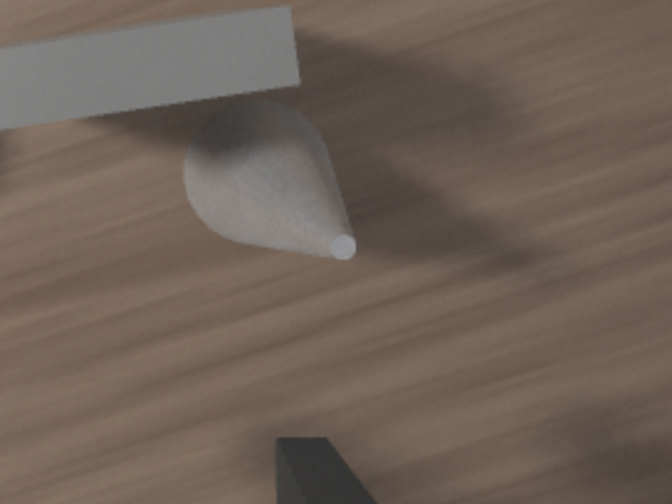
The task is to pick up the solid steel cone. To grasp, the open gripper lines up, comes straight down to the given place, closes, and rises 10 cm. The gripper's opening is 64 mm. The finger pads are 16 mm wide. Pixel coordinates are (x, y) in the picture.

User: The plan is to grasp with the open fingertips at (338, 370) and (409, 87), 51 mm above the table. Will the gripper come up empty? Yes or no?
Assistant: Yes
